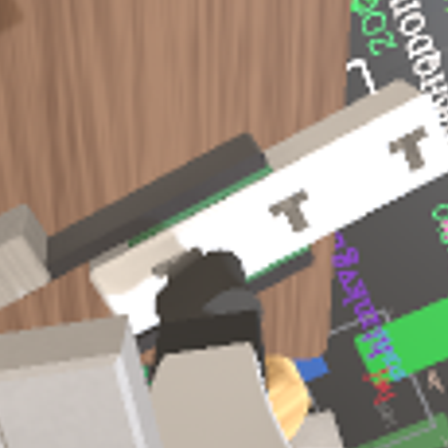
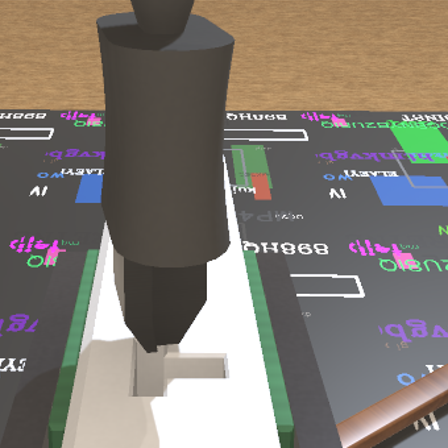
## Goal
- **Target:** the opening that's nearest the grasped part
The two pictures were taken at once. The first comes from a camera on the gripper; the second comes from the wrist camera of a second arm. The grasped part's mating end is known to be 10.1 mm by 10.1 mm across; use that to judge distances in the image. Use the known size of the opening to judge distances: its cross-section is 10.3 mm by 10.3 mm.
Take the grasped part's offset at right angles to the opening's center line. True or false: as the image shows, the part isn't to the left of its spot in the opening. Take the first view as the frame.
True
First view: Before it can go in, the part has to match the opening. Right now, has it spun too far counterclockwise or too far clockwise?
counterclockwise
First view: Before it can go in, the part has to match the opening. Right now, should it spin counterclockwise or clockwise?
clockwise
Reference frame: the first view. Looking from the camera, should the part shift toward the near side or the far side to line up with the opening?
Far side
